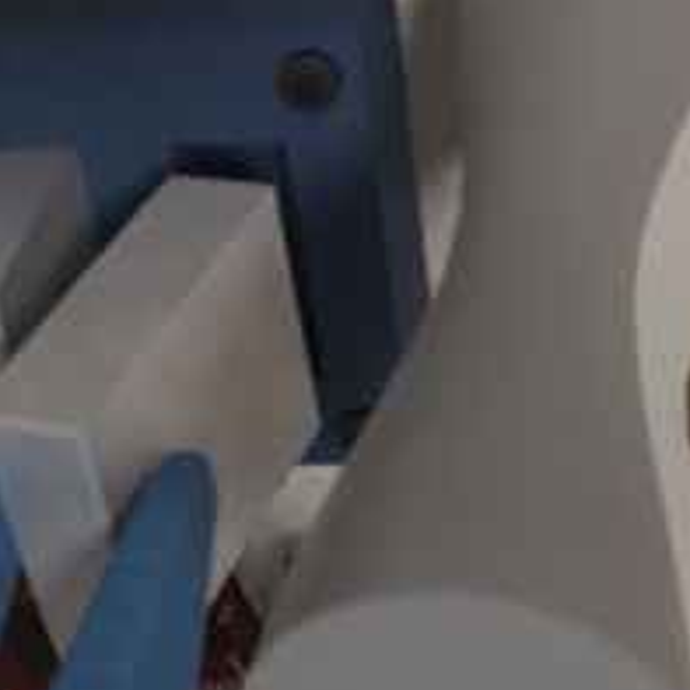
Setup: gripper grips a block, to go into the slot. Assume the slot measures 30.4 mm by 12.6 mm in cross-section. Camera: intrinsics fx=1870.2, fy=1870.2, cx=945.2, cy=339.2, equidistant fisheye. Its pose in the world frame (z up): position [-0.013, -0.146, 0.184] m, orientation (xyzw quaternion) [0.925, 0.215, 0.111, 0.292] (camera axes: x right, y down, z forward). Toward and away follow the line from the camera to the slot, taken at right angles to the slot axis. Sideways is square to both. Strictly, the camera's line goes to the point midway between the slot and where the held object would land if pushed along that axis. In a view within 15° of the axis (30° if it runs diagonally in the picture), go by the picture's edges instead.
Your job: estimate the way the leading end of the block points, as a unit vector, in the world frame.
[0.20, 0.10, -0.97]
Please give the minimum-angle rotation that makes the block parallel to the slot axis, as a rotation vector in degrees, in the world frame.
[-6, 12, 0]
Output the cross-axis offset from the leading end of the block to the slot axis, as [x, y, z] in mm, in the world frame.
[-1.5, -3.8, 0.0]
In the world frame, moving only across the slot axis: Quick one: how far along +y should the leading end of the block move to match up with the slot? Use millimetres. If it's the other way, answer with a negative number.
-3.8
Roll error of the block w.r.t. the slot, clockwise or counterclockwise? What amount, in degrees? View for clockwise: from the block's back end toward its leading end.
0.9° counterclockwise
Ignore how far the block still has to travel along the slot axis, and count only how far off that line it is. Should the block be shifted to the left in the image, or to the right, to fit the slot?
It should be shifted to the left.
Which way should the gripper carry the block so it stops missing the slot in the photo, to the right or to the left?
It should carry it to the left.
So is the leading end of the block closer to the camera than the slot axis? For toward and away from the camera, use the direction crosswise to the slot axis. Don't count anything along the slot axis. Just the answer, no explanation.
yes
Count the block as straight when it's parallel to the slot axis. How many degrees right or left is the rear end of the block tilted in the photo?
11.4° left.
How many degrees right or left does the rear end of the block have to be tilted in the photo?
11.4° right.
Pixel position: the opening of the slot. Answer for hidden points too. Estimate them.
(249, 265)
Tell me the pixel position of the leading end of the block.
(249, 301)
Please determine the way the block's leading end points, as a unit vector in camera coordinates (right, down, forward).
[0.15, -0.58, 0.80]
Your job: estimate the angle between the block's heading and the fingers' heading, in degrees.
12.9
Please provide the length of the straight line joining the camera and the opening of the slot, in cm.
20.5 cm
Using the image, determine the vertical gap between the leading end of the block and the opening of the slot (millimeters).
10.8
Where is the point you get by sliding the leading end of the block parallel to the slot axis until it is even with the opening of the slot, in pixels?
(271, 243)
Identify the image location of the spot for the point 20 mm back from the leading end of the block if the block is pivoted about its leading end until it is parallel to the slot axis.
(204, 424)
